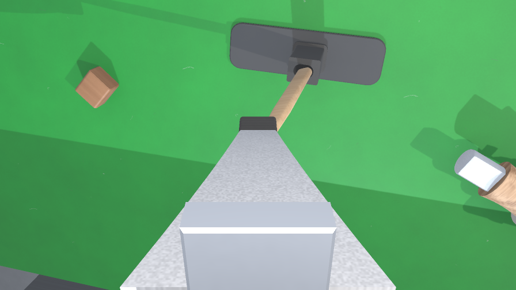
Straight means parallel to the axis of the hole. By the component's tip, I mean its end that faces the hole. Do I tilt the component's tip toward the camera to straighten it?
No.
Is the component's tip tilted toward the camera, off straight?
Yes.
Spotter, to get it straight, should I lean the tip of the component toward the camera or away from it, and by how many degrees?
Away from the camera, 7°
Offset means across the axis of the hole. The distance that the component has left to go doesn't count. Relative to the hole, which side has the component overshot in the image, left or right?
Right
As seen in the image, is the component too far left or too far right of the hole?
Too far right
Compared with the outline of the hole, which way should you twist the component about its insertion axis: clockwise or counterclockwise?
Twist it clockwise.
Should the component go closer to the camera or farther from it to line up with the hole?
Farther
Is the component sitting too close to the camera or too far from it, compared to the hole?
Too close
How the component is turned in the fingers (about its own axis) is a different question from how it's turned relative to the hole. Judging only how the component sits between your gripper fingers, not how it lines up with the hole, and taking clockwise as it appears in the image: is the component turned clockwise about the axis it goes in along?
No
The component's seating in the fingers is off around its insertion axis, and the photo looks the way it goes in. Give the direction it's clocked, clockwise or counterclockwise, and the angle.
counterclockwise, 17°
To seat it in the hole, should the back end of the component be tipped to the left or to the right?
right
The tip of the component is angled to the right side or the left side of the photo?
It is angled to the right side.
